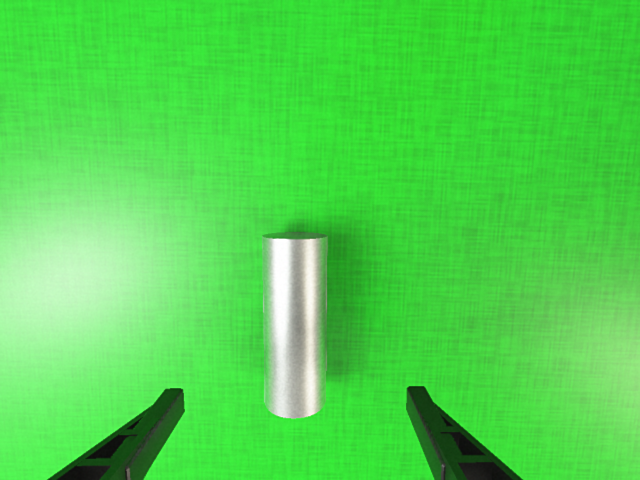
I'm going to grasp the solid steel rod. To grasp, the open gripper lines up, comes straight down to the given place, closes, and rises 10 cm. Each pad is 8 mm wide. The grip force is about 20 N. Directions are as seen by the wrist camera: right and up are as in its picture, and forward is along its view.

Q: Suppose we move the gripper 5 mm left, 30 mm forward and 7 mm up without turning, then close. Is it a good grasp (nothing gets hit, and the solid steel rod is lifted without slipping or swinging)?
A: Yes

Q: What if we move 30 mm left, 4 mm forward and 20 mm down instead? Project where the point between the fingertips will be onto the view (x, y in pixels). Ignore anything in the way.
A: [223, 444]
